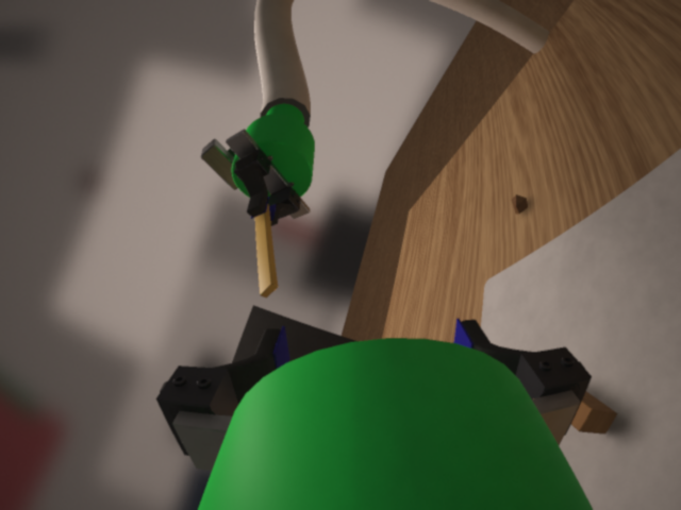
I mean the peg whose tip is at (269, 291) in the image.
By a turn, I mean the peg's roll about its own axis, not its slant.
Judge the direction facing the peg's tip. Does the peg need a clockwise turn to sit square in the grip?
Yes
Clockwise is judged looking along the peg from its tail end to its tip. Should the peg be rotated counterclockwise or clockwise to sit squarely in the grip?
Counterclockwise
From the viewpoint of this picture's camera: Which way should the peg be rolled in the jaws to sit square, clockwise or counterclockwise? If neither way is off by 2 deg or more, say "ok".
Clockwise
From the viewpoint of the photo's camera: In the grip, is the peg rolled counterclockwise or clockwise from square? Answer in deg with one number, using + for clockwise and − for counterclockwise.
-17.8
